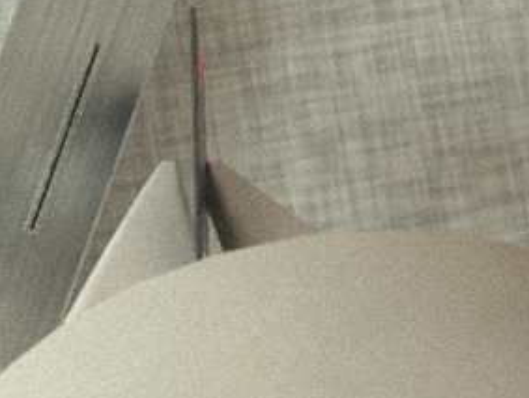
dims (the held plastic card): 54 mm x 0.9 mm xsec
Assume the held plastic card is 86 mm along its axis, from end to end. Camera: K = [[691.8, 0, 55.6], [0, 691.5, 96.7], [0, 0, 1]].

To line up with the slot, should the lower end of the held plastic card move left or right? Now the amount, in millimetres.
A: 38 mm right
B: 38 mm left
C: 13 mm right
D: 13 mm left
B
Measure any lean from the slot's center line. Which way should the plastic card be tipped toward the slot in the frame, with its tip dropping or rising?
rising
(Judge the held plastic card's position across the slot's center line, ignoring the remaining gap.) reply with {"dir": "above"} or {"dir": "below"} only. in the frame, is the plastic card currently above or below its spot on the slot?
{"dir": "below"}
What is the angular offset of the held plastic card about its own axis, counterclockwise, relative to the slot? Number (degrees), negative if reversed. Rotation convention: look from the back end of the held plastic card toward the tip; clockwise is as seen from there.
+20
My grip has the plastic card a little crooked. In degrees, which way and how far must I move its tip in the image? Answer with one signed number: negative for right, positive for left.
17°
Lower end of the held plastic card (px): (206, 185)
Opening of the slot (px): (65, 135)
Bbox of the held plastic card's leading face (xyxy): [202, 92, 210, 281]
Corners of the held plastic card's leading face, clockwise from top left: (202, 92), (205, 92), (210, 281), (207, 281)
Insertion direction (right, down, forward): [-0.06, 0.04, 1.00]
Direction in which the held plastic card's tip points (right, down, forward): [0.23, 0.14, 0.96]
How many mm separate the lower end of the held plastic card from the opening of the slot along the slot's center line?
Unclear from nearly end-on: probably 0 to 11 mm. A look from the side would help.
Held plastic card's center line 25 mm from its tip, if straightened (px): (235, 194)
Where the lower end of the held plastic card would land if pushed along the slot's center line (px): (202, 184)
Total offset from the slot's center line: 41 mm
